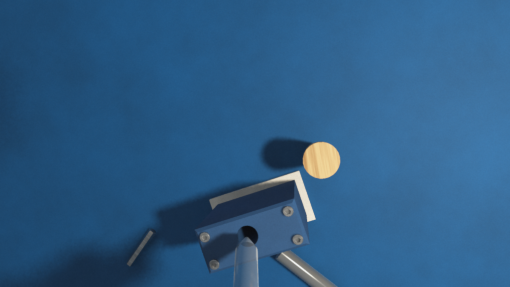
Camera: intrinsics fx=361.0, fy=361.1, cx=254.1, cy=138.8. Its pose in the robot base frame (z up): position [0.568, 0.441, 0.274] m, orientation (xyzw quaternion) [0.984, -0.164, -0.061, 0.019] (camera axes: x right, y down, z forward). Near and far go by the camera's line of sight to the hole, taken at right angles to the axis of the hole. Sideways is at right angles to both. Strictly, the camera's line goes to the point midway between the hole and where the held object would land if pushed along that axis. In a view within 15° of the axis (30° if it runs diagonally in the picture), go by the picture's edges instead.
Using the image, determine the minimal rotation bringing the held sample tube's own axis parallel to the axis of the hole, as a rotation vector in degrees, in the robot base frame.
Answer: [-18, -1, 0]

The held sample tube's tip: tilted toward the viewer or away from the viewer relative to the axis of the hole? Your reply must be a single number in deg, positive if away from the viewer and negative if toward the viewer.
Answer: -13

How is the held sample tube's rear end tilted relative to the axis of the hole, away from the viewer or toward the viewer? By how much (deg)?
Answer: Away, 13°

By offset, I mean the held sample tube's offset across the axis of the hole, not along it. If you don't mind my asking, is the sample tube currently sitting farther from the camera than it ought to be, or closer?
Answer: closer

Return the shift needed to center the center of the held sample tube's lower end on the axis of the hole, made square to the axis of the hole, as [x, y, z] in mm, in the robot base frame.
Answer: [-1.0, -0.8, 0.0]

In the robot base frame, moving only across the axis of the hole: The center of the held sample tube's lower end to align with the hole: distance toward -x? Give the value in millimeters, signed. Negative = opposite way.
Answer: +1
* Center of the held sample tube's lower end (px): (246, 239)
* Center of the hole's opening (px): (247, 236)
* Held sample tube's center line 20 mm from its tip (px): (246, 262)
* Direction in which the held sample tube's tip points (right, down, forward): [-0.01, -0.34, 0.94]
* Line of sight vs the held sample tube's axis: 35°
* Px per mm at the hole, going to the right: 1.7
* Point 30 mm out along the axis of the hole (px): (239, 255)
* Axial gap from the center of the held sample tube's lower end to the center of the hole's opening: 8 mm
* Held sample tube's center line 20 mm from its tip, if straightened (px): (241, 252)
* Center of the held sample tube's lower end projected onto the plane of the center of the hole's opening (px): (248, 234)
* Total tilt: 18°
